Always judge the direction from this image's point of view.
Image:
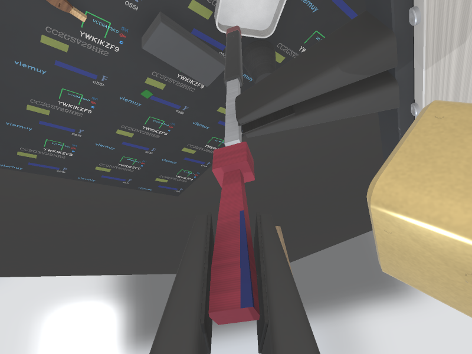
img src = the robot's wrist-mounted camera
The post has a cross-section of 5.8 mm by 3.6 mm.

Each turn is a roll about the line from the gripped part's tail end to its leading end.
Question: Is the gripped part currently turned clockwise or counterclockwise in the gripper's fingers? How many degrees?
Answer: counterclockwise, 19 degrees
